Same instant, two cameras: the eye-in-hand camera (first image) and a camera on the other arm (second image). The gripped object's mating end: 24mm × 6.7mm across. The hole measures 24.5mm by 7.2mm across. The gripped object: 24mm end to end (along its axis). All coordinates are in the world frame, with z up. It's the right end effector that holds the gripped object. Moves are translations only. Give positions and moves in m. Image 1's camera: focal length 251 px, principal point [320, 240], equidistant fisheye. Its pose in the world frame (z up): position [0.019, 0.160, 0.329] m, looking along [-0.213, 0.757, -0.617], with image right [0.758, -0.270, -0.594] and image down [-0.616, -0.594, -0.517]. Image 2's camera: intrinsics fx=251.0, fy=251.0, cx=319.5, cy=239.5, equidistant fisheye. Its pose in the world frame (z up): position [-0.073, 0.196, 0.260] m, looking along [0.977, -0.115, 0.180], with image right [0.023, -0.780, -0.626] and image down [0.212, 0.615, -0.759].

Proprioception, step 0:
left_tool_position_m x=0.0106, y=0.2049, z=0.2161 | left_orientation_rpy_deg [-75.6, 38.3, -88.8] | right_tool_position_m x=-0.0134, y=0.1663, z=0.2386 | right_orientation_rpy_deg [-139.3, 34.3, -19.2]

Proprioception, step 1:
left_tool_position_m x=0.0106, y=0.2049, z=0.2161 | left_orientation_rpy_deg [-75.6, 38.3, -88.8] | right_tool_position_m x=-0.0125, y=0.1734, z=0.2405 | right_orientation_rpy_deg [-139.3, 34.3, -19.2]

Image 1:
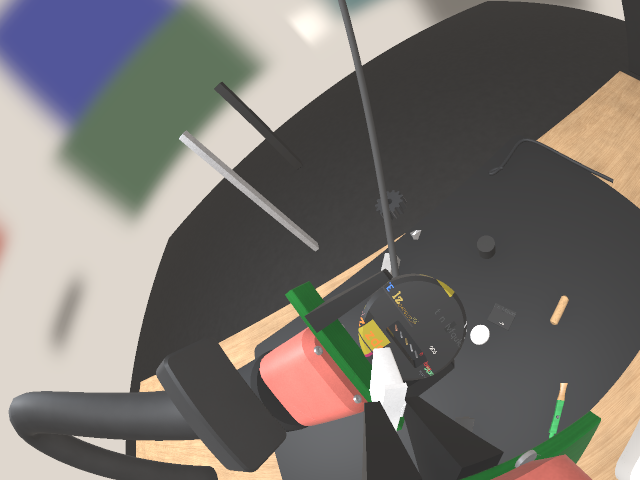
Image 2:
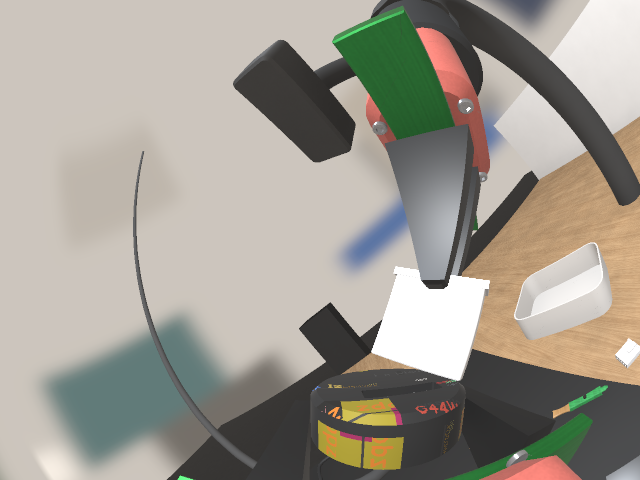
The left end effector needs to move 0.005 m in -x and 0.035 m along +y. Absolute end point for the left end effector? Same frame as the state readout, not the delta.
x=0.0056, y=0.2399, z=0.2161

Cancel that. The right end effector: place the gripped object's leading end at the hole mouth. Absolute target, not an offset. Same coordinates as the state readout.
x=0.0007, y=0.1799, z=0.2308
